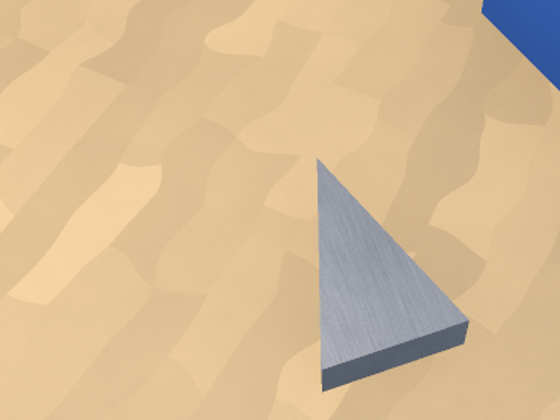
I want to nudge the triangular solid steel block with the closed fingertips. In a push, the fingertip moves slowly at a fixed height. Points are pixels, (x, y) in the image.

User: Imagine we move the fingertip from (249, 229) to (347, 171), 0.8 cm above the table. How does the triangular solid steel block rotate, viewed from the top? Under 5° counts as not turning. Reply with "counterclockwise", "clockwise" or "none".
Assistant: clockwise
